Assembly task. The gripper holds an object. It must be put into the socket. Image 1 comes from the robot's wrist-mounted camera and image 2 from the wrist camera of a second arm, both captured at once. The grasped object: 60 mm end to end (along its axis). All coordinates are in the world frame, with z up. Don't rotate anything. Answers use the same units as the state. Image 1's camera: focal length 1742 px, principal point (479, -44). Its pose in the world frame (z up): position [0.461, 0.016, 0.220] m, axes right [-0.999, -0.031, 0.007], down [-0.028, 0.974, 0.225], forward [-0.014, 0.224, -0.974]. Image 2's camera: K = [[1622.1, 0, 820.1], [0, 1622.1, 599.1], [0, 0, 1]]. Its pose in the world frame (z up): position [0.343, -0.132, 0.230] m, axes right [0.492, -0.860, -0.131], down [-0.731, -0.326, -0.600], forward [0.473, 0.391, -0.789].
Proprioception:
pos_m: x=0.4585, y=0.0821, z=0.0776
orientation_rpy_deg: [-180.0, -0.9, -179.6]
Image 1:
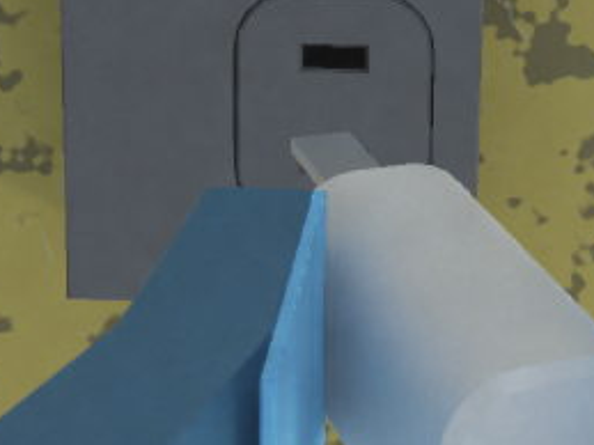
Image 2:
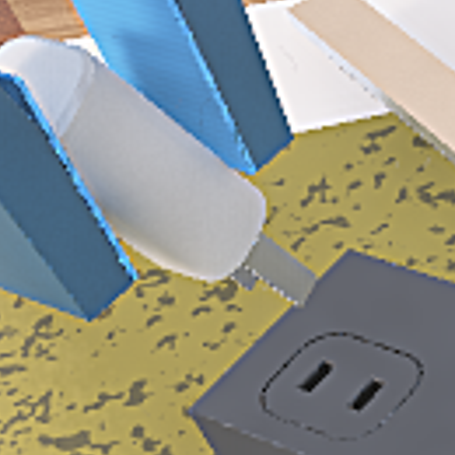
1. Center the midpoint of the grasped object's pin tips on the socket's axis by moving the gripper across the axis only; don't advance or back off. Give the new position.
x=0.4589, y=0.0808, z=0.0776
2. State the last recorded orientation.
[-180.0, -0.9, -179.6]
